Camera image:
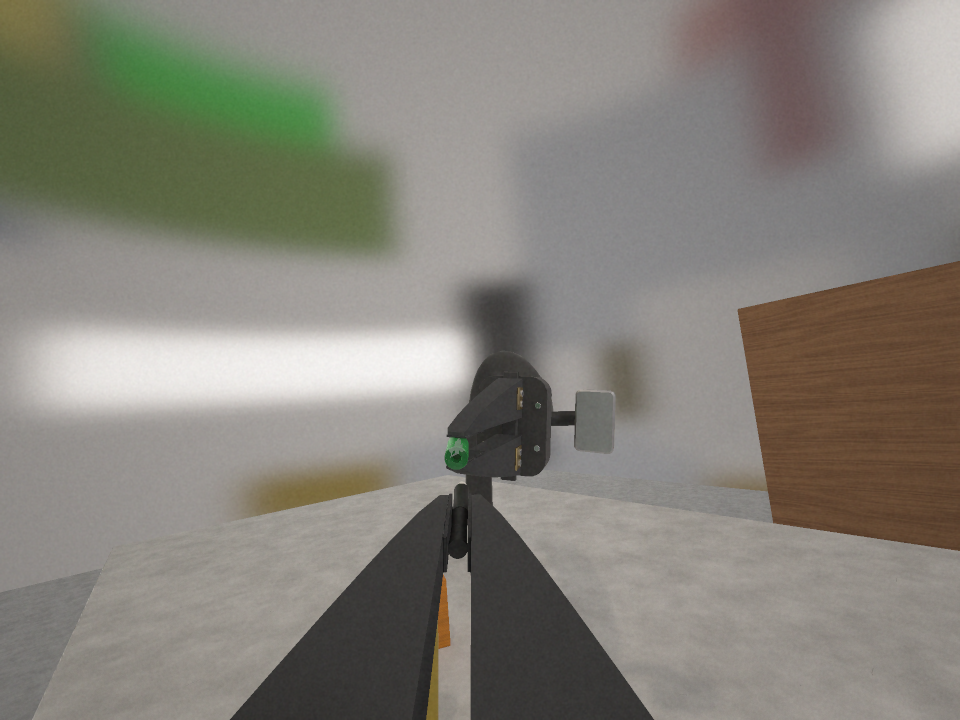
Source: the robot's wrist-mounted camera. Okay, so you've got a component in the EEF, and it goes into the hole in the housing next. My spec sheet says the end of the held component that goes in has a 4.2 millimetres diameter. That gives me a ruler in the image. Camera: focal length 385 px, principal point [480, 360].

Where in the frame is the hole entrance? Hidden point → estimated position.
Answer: [456, 458]
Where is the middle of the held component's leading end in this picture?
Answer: [462, 485]
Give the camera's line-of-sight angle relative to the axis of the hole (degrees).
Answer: 17
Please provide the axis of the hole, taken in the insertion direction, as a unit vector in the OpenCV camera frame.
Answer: [-0.02, -0.05, 1.00]
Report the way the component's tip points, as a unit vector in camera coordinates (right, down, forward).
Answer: [-0.02, -0.05, 1.00]
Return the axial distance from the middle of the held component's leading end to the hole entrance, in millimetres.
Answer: 13.4
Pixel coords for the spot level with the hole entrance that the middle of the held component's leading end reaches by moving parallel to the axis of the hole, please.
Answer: [462, 475]
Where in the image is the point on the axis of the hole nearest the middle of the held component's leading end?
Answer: [455, 467]
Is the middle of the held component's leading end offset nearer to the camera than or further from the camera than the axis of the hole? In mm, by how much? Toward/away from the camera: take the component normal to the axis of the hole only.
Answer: 8.2 mm further
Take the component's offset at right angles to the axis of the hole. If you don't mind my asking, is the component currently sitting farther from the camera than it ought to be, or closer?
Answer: farther
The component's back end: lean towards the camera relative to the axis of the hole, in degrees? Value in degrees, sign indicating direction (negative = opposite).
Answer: 0
